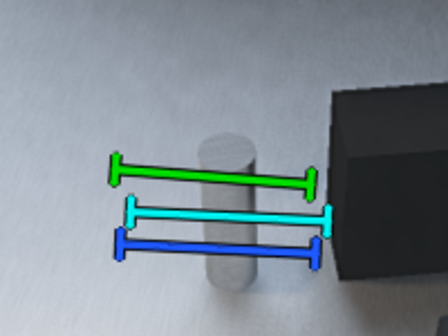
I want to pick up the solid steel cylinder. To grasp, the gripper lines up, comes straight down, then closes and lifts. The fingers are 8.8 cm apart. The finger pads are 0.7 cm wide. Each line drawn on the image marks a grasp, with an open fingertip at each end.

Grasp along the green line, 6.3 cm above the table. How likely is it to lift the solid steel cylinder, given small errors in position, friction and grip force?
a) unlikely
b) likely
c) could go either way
b
